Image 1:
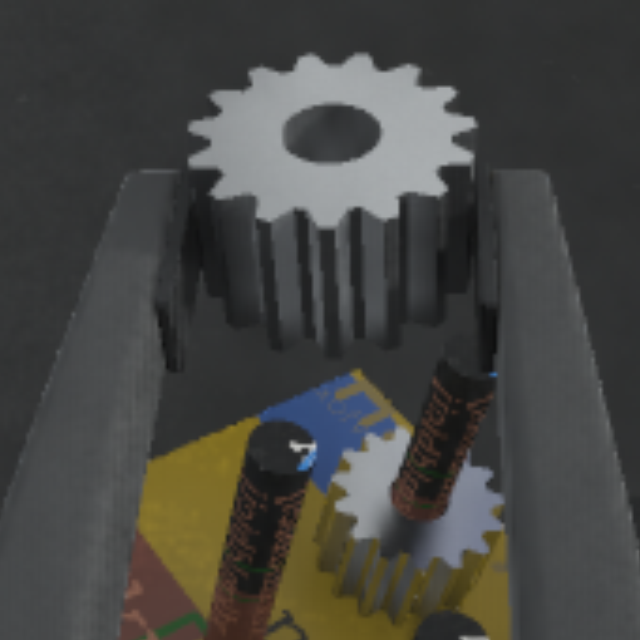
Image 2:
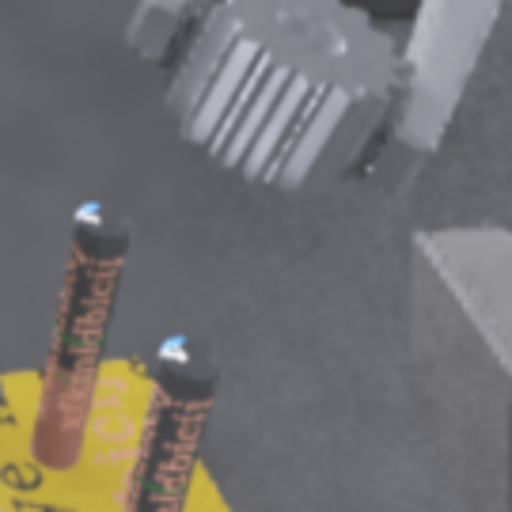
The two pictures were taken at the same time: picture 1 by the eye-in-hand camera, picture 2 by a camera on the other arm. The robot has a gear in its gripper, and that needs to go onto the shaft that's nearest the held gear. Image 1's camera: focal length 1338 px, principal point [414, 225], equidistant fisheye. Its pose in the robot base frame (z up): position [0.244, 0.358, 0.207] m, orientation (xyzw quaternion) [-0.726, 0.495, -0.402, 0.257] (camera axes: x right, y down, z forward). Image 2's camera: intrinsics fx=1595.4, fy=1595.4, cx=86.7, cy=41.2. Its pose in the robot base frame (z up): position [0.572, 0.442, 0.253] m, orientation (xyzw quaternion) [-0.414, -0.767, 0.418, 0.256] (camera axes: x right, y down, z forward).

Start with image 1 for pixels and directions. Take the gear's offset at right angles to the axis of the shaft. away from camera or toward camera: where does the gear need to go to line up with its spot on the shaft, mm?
away from camera, 6 mm
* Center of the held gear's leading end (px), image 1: [337, 261]
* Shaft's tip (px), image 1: [282, 446]
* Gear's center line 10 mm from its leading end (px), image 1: [334, 198]
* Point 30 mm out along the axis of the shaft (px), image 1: [319, 304]
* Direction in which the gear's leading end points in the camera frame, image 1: [0.00, 0.76, 0.65]
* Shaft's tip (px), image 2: [192, 358]
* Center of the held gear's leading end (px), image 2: [256, 126]
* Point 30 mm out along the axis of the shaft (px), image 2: [230, 212]
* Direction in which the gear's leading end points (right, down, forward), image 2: [-0.38, 0.78, 0.50]
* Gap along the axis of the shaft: 0.043 m
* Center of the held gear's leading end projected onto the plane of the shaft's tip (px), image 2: [200, 338]
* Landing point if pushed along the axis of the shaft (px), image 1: [280, 476]
